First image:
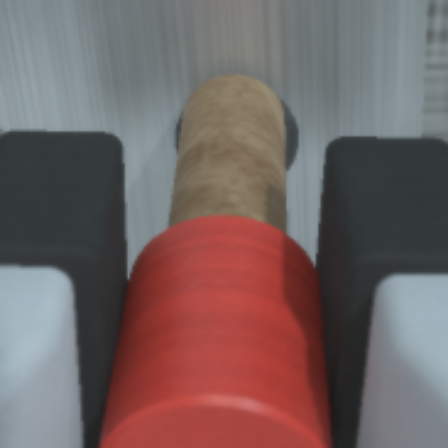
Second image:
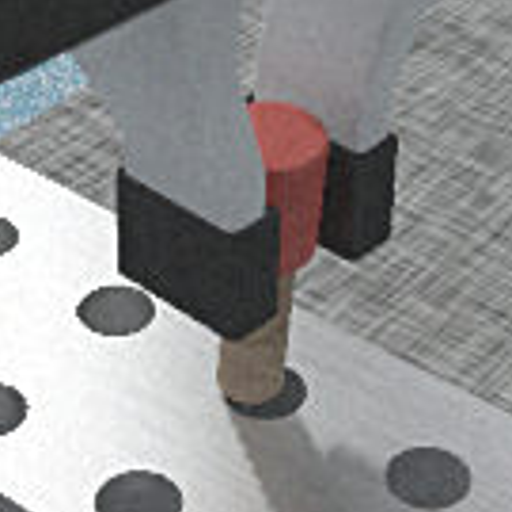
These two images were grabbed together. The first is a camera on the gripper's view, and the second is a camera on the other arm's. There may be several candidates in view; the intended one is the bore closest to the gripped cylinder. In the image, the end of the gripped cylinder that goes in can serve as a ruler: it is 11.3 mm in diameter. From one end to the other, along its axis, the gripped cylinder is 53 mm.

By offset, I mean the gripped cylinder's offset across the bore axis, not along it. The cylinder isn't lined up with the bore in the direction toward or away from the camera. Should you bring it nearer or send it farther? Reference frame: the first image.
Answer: Farther
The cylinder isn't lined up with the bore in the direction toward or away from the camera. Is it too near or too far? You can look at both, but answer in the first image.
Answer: Too near
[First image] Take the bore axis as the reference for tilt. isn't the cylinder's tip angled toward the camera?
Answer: yes
